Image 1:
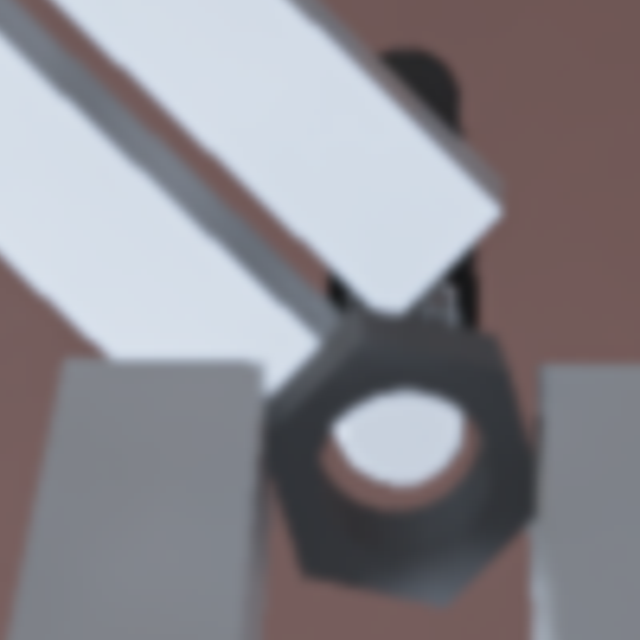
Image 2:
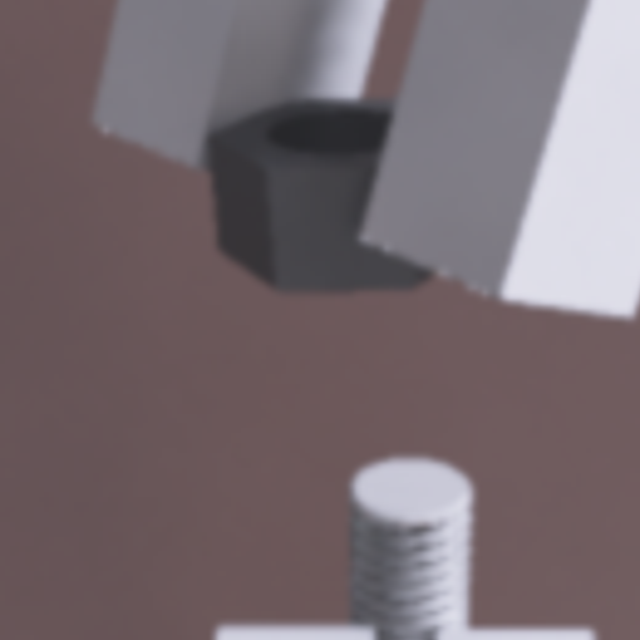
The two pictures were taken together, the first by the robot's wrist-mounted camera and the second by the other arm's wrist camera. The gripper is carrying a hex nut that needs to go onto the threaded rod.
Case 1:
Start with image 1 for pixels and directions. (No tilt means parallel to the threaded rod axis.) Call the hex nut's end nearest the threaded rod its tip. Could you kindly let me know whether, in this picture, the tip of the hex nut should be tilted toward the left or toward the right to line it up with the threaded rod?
The tip should be tilted toward the right.

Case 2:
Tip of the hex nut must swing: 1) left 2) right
2

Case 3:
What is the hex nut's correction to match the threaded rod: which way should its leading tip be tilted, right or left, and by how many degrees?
Right, 3.4 degrees

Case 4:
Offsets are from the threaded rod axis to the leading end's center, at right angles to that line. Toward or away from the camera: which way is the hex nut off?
Toward the camera

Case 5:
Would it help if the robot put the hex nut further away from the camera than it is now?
Yes
